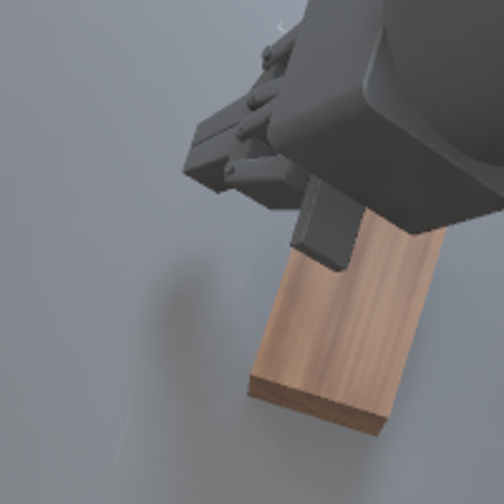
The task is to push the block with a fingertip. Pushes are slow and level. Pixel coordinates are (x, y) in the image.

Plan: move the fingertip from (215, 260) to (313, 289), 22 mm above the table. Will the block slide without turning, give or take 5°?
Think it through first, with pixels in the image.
In the image, it goes mostly right.
The center of mass is at (346, 310). Projected to the push's height, it's at (349, 301).
The push's line passes through the center of mass.
Pushing right, through the center of mass, slides it with almost no turn.
Answer: Yes.
